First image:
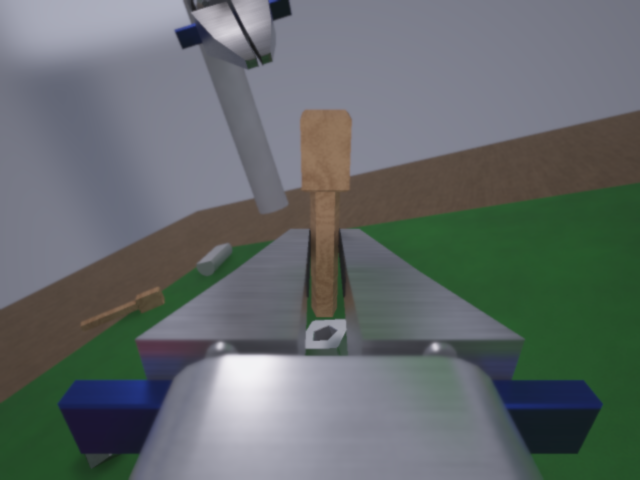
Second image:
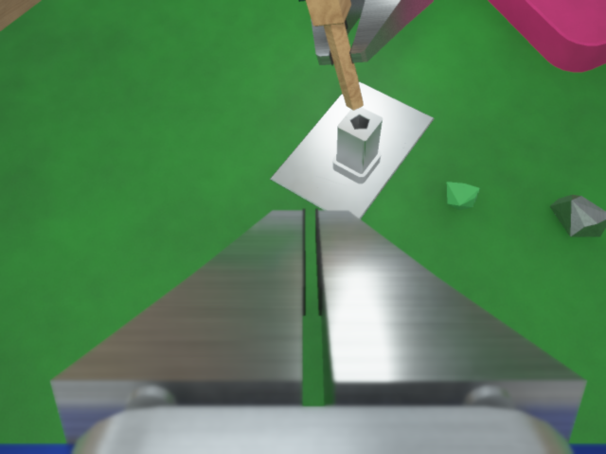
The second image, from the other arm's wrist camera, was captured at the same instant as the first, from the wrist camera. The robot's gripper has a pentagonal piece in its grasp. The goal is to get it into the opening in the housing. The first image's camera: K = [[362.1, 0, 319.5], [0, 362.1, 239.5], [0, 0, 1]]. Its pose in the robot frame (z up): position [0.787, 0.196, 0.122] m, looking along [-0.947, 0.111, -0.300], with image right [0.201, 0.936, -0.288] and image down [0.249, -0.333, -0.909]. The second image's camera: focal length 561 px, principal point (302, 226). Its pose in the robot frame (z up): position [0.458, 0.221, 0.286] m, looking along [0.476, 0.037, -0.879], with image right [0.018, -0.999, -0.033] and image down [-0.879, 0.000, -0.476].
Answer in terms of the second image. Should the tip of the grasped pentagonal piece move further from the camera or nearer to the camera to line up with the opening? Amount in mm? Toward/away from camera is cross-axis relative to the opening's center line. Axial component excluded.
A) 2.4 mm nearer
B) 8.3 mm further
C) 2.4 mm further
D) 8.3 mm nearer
A
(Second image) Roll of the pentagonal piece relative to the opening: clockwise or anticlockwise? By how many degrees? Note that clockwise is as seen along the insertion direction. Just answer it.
Anticlockwise, 20.4°
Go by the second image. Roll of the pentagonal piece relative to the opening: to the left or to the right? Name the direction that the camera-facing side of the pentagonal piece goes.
Right
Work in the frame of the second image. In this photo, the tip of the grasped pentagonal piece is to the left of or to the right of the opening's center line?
Left
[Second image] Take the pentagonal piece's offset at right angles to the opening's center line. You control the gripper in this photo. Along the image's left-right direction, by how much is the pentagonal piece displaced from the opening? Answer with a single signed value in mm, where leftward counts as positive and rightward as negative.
+3.1 mm
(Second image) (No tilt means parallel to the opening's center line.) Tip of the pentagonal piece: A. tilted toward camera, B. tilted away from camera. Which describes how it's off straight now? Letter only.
A
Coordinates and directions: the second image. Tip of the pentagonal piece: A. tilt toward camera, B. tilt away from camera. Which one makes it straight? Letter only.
B
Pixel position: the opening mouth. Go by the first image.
(324, 333)
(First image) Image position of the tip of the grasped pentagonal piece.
(324, 310)
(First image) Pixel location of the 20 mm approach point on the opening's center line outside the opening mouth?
(309, 291)
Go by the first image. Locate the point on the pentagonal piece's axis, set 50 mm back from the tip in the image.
(325, 191)
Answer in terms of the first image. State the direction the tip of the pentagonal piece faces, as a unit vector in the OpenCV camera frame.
[0.00, 0.89, 0.45]
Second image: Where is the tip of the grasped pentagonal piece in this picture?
(355, 104)
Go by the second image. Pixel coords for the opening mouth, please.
(360, 122)
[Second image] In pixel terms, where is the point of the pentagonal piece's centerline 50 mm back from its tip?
(333, 20)
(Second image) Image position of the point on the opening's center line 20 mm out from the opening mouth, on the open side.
(362, 97)
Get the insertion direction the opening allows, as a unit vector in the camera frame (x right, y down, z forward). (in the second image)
[0.03, 0.48, 0.88]
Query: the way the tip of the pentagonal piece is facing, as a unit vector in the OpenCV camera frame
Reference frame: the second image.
[0.27, 0.63, 0.73]
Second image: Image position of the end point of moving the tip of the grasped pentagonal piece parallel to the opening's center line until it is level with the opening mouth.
(354, 118)
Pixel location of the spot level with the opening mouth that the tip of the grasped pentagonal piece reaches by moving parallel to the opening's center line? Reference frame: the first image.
(332, 334)
